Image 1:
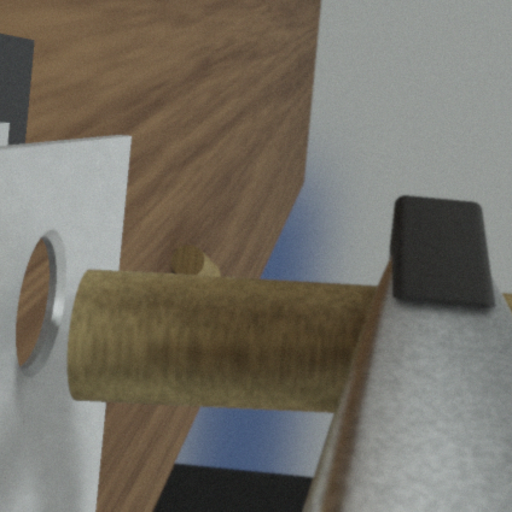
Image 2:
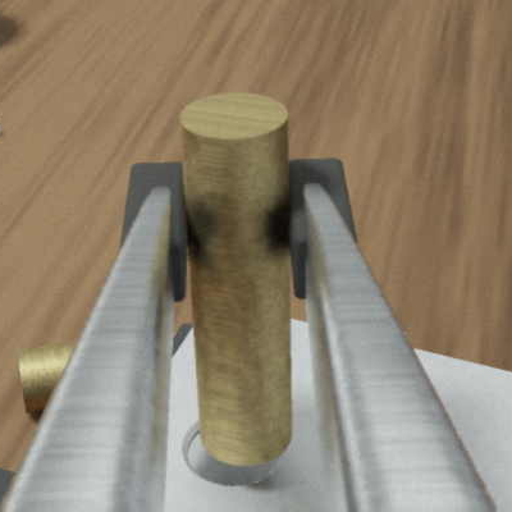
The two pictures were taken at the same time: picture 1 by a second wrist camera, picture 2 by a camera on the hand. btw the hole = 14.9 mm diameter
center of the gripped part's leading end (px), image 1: (83, 334)
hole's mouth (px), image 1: (42, 302)
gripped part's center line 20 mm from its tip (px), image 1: (262, 343)
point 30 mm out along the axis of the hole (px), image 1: (306, 330)
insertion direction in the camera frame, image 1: [-0.99, -0.11, -0.02]
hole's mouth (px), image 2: (233, 446)
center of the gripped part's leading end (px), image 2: (246, 432)
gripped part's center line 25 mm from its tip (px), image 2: (240, 301)
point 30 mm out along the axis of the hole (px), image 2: (228, 300)
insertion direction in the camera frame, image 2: [0.03, 0.86, 0.51]
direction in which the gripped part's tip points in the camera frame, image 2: [0.05, 0.89, 0.45]
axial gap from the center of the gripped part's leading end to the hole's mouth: 5.2 mm
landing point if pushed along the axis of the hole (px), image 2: (246, 456)
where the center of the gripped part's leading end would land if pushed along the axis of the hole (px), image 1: (36, 329)

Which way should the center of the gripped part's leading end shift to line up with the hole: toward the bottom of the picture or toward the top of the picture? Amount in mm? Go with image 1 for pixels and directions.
3.0 mm up

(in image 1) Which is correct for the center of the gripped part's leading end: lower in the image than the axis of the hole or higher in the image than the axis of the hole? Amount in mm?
3.0 mm lower

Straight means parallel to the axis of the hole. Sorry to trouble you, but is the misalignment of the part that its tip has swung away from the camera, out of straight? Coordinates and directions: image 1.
No

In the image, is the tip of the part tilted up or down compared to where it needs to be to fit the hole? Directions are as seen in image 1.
down

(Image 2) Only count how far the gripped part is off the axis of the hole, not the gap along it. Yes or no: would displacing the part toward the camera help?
No

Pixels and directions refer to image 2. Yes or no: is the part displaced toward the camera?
Yes
